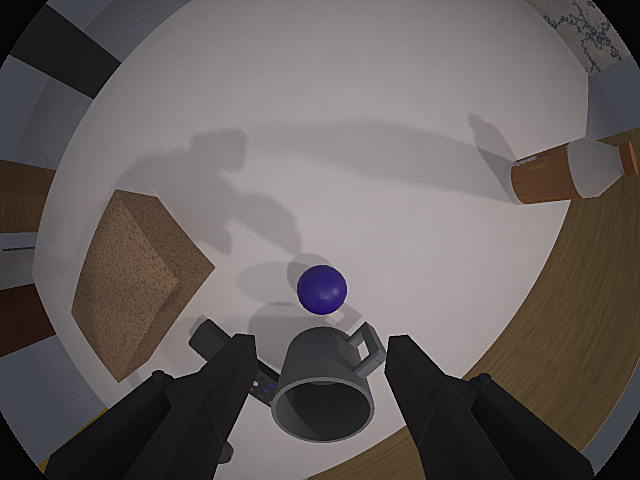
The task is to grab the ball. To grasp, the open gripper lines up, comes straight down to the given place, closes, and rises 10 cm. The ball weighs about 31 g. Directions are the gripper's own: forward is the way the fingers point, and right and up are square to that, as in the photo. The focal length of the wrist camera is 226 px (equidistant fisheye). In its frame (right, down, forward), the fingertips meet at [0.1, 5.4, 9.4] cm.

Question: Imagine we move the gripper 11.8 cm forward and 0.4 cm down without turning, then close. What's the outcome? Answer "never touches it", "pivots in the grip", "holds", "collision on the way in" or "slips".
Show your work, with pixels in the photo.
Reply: Open fingertips: [290, 295] and [353, 295]
Their height above the table: 1.6 cm
Way in: clear.
The fingers overlap it by 3.1 cm from their tips.
Width at the pads: 4.5 cm
Once gripped, the pads press on it head-on.
Weight: about 31 g
Center of mass: [321, 289], 0.8 cm horizontally from the middle of where it's gripped
The pads can hold that.
Answer: holds

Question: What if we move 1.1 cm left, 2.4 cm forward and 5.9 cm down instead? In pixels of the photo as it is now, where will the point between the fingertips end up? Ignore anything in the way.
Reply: [304, 409]

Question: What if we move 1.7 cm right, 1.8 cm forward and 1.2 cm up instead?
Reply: [354, 321]

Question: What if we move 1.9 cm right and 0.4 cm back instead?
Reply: [363, 362]

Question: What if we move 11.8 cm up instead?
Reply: [323, 99]

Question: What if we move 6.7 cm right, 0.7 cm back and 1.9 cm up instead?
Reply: [466, 318]

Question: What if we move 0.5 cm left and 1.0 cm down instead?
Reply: [310, 375]

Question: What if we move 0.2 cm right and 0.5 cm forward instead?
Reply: [326, 353]

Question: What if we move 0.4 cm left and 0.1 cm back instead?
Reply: [313, 359]
